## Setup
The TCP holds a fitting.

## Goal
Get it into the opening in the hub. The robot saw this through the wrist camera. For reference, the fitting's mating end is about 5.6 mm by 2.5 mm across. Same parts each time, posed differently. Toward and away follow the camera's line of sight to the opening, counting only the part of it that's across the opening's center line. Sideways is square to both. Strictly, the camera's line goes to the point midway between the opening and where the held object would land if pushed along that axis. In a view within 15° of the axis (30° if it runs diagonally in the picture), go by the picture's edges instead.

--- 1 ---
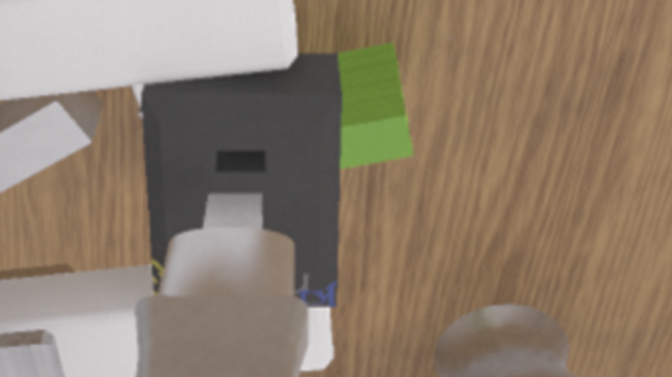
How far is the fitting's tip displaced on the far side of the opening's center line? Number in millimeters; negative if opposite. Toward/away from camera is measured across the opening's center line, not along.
0.0
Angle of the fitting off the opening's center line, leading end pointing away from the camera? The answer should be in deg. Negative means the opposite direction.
0.0
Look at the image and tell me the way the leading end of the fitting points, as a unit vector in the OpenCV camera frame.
[0.02, -0.42, 0.91]

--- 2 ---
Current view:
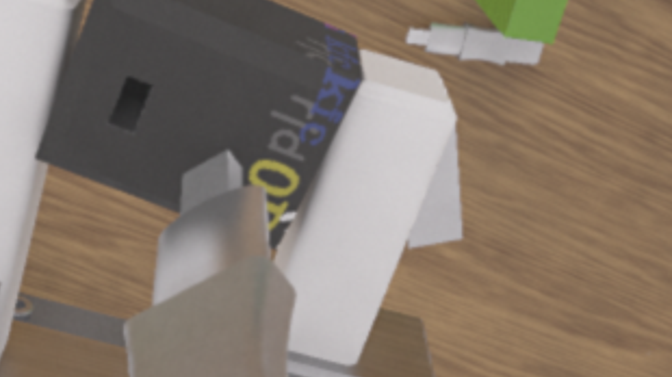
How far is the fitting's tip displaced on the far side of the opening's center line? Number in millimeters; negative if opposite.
+3.4
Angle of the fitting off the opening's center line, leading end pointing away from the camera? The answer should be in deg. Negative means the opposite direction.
-5.4
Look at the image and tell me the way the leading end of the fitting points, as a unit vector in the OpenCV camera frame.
[-0.04, -0.52, 0.85]

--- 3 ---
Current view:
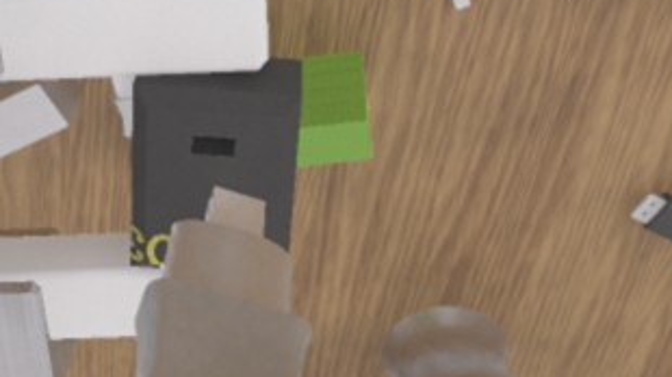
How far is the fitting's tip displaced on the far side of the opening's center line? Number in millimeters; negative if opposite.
-8.1
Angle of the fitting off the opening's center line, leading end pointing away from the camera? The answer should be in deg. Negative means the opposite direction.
0.0
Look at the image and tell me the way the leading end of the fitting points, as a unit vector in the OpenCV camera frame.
[0.02, -0.42, 0.91]

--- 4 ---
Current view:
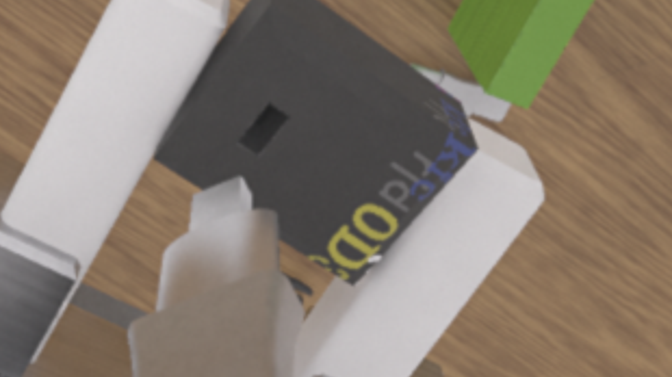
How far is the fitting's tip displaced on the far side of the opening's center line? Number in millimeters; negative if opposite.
+4.7
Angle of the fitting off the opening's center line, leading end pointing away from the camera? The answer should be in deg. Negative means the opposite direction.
-1.6
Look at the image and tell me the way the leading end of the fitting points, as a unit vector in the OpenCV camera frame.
[-0.02, -0.45, 0.89]

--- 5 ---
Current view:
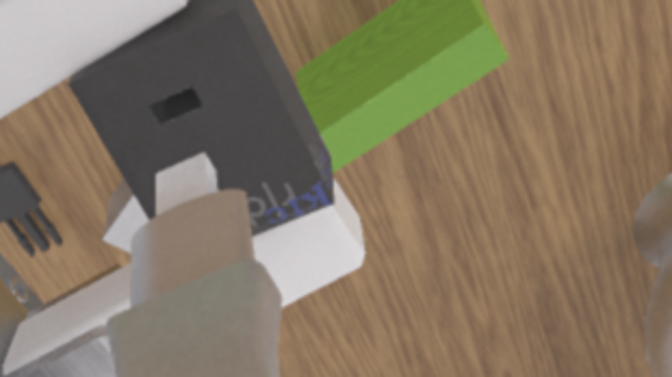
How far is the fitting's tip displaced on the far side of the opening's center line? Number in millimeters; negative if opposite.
-1.5
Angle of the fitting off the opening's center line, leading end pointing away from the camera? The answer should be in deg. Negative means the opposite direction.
-4.4
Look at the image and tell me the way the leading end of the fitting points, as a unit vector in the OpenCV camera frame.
[-0.11, -0.51, 0.85]

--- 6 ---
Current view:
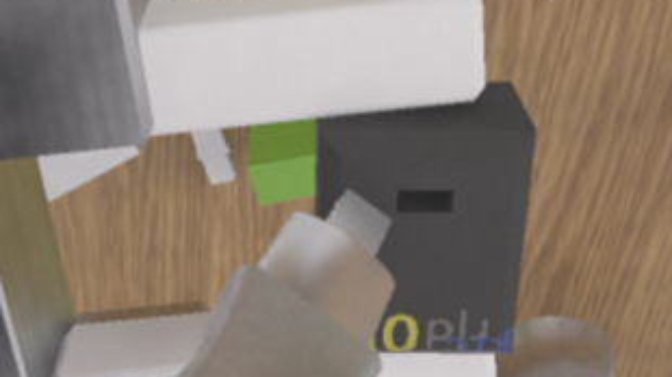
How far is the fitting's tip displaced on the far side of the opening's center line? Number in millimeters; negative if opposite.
-1.7
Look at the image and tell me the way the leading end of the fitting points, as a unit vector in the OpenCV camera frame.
[0.33, -0.40, 0.86]

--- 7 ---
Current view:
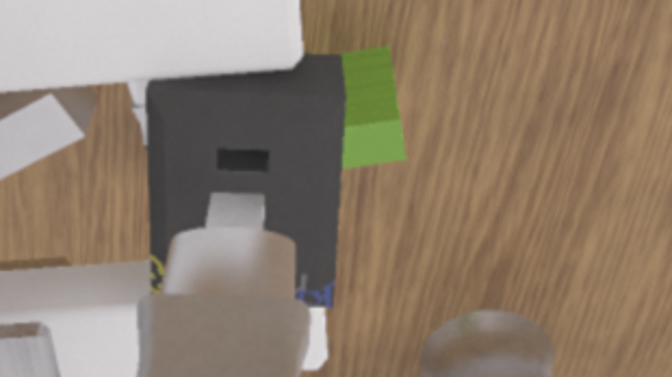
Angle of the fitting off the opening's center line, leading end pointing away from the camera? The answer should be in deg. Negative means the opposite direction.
0.0
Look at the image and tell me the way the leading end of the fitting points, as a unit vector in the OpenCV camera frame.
[0.02, -0.42, 0.91]

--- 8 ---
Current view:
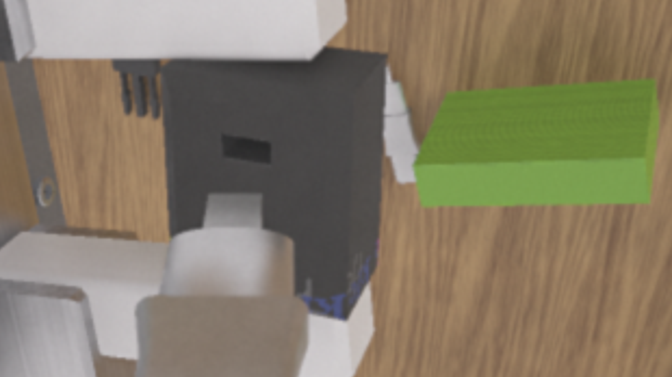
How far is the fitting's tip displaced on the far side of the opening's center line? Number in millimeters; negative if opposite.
+1.3
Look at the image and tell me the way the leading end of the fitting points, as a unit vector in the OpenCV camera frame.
[0.02, -0.42, 0.91]
